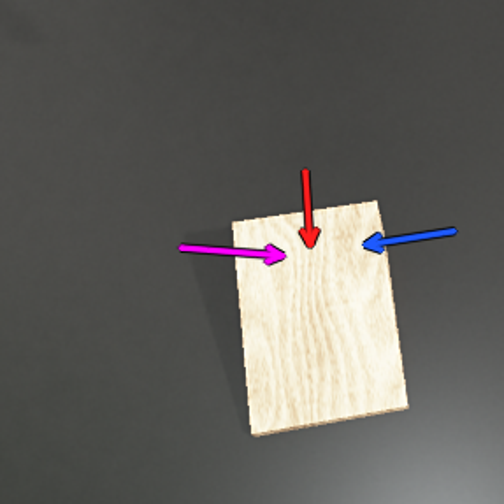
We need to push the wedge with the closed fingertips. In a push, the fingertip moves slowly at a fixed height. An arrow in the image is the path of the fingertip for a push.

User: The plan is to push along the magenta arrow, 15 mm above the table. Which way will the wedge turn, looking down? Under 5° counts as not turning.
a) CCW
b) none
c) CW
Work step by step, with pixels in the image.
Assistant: The push goes from [181, 247] to [282, 255].
In the image, it goes mostly right.
The center of mass is at [319, 295]. Projected to the push's height, it's at [313, 284].
The push's line passes above the center of mass.
Pushing right, above the center of mass, turns it clockwise.
Answer: c
